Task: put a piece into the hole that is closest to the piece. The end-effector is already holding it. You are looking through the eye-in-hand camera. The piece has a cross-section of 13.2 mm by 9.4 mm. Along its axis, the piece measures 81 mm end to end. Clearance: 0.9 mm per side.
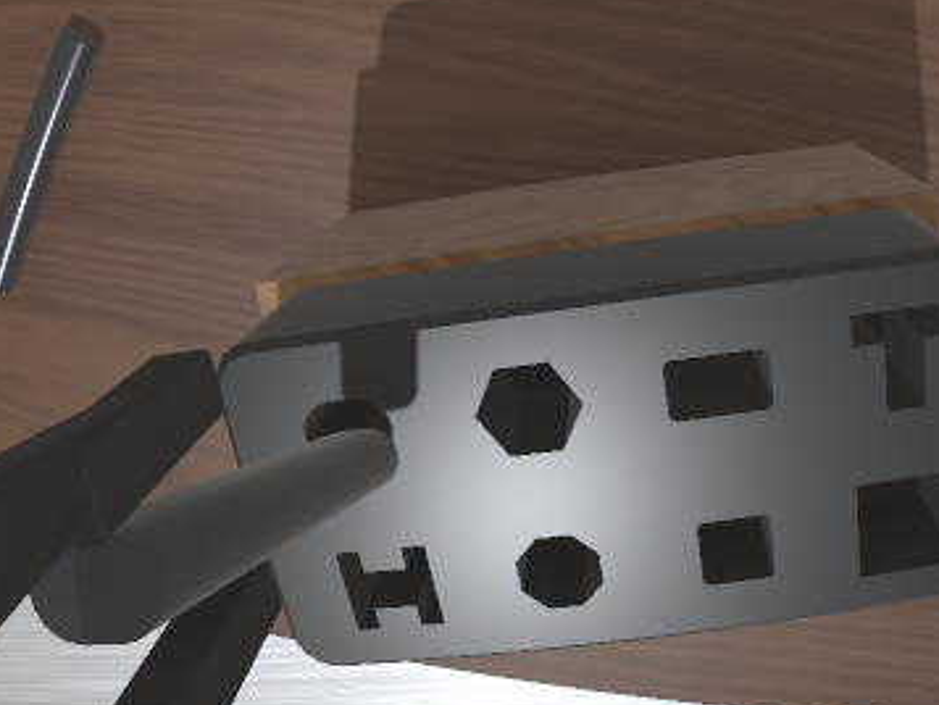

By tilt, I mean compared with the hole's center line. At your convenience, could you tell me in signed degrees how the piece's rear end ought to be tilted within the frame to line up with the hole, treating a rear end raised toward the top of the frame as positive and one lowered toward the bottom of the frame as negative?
-17.1°
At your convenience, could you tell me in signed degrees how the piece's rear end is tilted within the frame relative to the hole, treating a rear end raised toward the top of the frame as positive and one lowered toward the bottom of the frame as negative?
+17.1°
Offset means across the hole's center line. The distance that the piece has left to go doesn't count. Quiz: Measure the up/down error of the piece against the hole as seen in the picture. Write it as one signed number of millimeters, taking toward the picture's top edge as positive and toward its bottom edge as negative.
+1.0 mm
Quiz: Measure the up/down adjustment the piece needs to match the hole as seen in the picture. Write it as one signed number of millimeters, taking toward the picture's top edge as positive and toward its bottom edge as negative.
-1.0 mm
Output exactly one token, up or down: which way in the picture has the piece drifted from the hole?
up
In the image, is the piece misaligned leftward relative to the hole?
No
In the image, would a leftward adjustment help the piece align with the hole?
Yes
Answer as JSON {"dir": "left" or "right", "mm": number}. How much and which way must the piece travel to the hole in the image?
{"dir": "left", "mm": 5.0}
